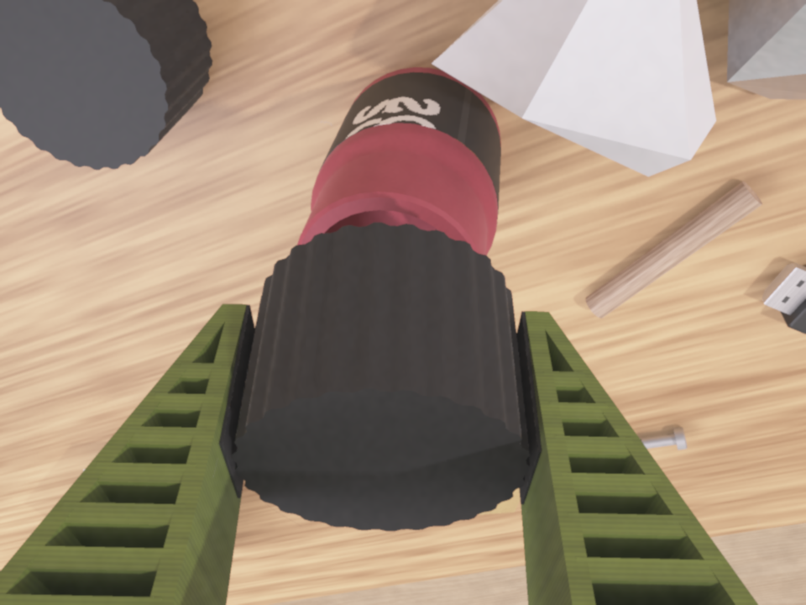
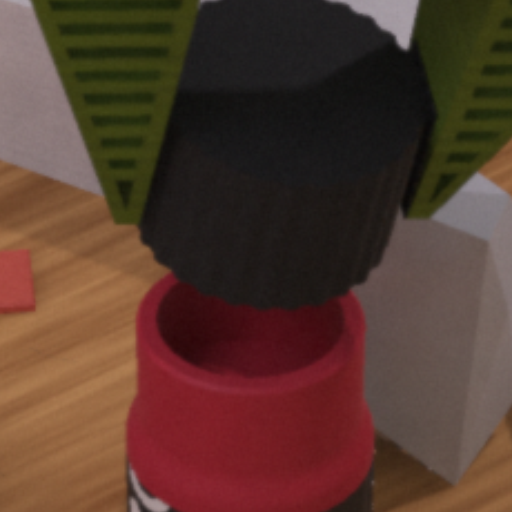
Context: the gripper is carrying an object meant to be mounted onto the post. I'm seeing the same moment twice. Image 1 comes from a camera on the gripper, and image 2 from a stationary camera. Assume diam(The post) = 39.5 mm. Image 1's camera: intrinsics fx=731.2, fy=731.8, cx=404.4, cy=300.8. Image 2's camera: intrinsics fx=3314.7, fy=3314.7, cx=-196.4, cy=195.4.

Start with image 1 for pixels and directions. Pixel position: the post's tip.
(387, 279)
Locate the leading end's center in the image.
(387, 313)
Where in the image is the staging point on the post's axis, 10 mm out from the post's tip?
(379, 308)
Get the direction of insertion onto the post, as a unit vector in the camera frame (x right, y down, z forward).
[0.13, -0.59, 0.80]
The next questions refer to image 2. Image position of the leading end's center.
(259, 209)
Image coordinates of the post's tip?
(250, 318)
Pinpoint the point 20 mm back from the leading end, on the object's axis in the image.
(279, 130)
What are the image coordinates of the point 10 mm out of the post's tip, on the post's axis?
(250, 272)
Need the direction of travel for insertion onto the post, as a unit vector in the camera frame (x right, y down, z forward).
[0.07, 0.80, 0.59]
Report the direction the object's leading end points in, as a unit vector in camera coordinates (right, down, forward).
[-0.06, 0.66, 0.75]
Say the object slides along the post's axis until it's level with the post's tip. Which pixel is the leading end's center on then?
(258, 296)
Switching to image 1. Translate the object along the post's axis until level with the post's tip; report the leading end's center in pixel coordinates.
(400, 256)
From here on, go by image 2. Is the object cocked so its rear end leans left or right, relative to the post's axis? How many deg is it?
9 degrees right
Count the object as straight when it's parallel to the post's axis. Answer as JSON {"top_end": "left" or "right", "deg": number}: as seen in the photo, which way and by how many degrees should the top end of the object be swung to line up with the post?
{"top_end": "left", "deg": 9}
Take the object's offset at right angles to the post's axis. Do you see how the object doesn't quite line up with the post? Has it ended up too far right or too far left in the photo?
It's ended up too far right.
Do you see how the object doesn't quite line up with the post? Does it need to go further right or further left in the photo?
It needs to go further left.
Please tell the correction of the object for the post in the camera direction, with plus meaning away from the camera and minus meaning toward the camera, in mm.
-6 mm
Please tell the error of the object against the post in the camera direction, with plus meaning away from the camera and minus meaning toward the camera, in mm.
+6 mm
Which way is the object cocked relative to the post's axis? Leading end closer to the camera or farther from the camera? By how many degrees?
11 degrees farther
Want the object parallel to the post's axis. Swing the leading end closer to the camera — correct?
yes
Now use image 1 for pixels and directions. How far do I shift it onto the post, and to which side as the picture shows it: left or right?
2 mm to the left
